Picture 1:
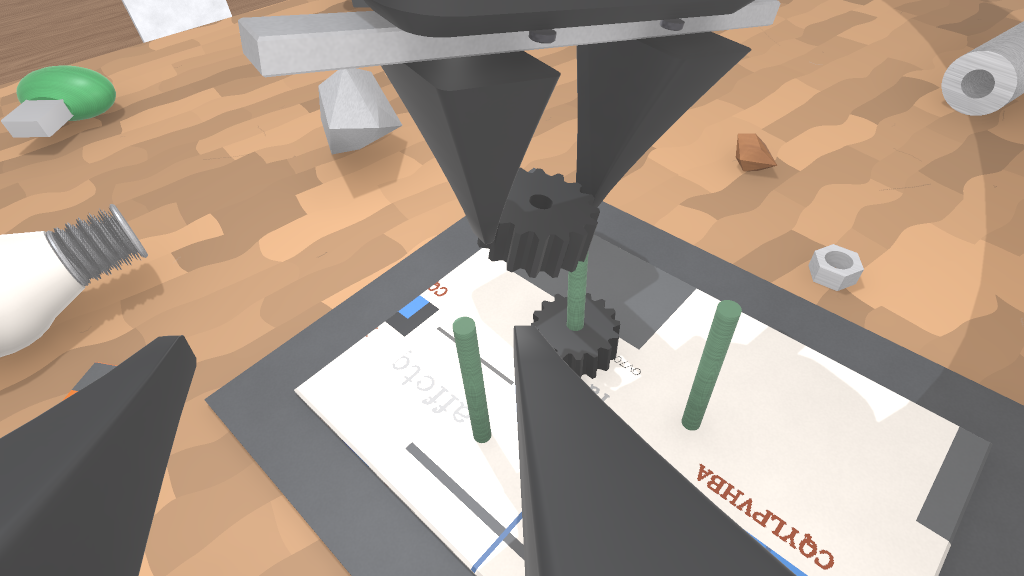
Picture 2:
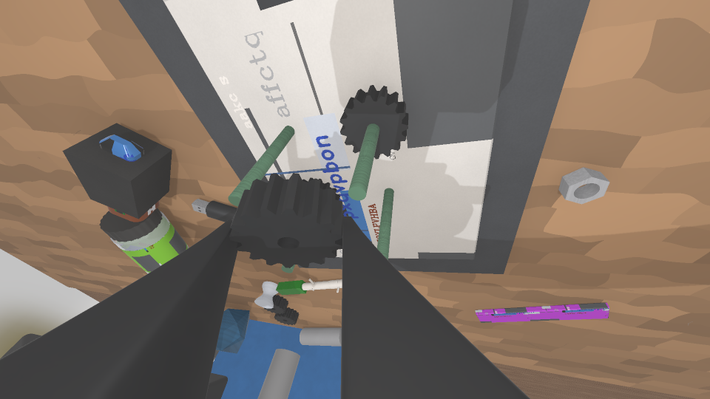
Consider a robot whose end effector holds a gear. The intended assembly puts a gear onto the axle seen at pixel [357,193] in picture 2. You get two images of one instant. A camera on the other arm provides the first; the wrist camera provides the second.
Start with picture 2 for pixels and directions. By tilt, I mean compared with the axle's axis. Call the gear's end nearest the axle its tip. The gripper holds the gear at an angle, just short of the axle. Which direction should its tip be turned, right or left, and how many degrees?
Right, 12.8 degrees
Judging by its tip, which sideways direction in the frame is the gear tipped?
Left
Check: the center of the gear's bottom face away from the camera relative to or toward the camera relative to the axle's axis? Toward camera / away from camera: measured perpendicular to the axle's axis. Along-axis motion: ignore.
Away
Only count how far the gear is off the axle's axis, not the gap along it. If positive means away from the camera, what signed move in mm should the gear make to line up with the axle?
-8.1 mm
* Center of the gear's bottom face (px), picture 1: (531,238)
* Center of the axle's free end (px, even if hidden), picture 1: (579,229)
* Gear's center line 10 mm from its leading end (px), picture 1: (539,208)
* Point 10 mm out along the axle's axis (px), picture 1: (581,202)
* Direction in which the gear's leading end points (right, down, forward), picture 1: [-0.16, 0.71, 0.69]
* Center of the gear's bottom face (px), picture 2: (294,209)
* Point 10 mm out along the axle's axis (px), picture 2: (351,216)
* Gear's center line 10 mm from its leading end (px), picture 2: (289,236)
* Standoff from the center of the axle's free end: 8.1 mm
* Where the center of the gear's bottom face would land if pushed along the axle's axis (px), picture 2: (302,192)
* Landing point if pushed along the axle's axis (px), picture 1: (532,260)
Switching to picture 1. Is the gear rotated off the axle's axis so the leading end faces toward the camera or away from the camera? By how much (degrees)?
Toward, 3.4 deg
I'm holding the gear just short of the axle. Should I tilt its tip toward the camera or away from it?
Away from the camera.
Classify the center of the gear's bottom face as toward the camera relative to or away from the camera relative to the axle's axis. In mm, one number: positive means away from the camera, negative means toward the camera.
-13.0
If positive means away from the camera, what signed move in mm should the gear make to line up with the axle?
+13.0 mm
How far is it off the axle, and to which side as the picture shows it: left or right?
13.4 mm to the left
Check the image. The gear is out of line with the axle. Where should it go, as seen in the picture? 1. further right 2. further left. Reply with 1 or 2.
1
